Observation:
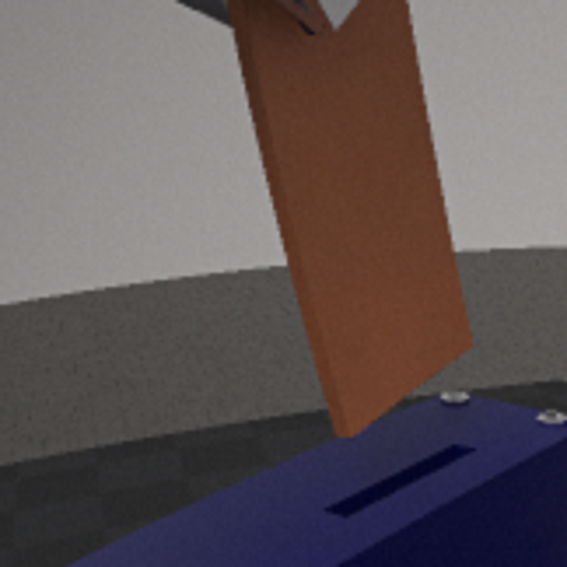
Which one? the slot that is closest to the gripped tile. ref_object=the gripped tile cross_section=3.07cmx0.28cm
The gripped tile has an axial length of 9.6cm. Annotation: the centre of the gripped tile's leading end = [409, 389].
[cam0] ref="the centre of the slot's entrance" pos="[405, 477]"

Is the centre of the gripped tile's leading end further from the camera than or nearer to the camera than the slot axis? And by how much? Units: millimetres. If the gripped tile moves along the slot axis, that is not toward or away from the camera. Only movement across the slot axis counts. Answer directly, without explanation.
further, 1.2 mm

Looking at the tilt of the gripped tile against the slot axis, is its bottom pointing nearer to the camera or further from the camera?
further
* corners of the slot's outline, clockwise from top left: [321, 510], [454, 443], [478, 449], [346, 518]
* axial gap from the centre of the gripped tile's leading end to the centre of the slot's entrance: 13.7 mm
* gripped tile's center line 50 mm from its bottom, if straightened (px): [416, 48]
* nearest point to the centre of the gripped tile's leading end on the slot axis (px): [403, 391]
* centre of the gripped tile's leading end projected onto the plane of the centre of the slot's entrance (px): [410, 474]
